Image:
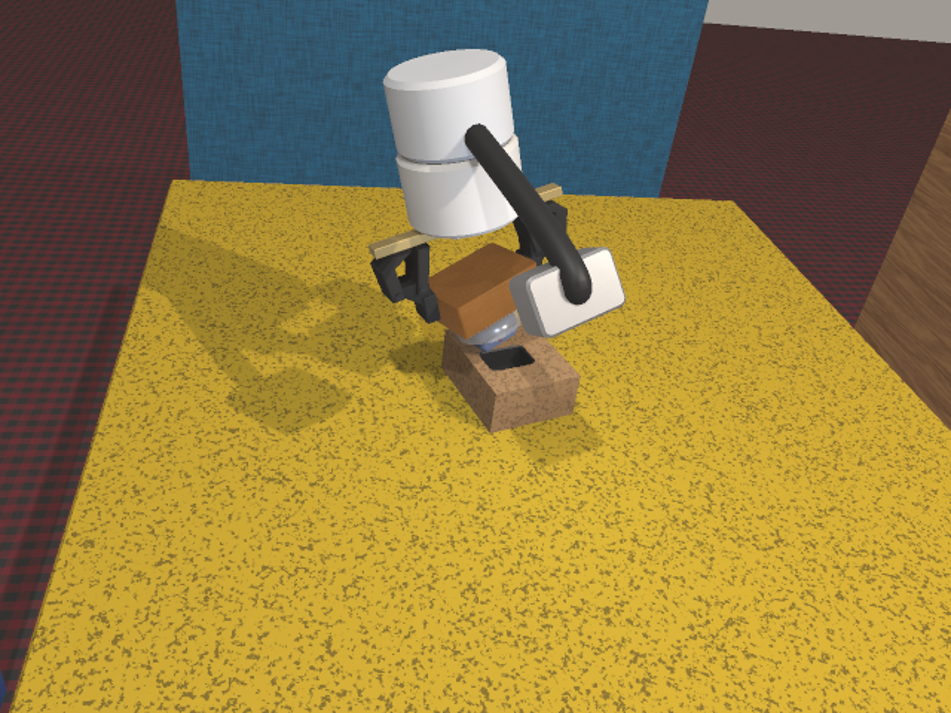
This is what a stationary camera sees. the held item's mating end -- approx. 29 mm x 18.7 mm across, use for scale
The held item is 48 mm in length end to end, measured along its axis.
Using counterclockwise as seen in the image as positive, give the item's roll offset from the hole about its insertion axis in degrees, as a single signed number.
8
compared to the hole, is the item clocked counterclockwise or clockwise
counterclockwise
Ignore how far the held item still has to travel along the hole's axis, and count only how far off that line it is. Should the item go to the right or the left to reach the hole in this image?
The right
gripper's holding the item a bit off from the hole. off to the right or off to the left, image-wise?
to the left
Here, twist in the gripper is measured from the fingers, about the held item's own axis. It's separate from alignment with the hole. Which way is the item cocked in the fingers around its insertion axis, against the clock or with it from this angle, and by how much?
Against the clock, 8°
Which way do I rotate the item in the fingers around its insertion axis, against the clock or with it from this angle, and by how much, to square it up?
With the clock, 8°
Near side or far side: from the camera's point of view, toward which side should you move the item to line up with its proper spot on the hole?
Near side
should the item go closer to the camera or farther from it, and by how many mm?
closer to the camera, 8 mm
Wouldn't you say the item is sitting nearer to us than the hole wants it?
No
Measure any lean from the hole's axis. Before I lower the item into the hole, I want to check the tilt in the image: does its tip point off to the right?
Yes
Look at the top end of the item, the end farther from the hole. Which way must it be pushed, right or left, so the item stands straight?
Right
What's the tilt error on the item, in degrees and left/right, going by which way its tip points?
20° right
